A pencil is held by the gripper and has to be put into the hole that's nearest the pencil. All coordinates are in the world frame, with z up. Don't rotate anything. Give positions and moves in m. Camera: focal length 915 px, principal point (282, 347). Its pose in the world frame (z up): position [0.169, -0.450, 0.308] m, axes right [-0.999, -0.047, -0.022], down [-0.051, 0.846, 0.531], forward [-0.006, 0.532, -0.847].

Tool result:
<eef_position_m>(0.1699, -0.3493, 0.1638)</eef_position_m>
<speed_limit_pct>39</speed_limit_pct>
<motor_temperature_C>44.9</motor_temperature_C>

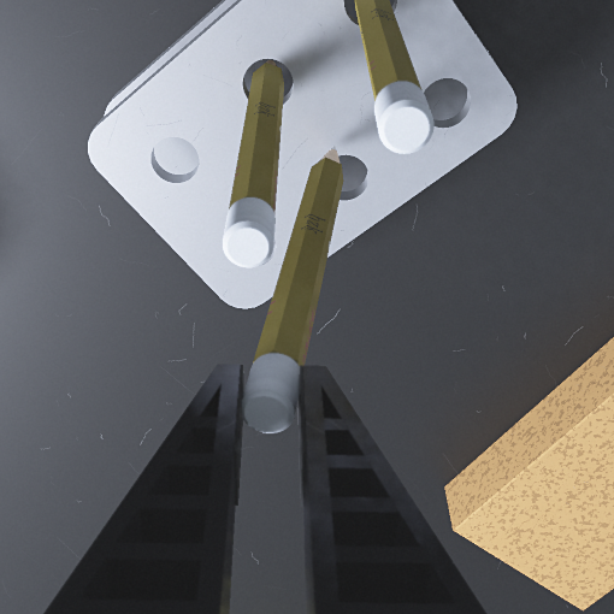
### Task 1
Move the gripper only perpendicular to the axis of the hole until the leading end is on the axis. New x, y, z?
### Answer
(0.1657, -0.3389, 0.1638)
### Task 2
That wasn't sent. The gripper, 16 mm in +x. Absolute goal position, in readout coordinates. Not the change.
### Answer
(0.1859, -0.3493, 0.1638)
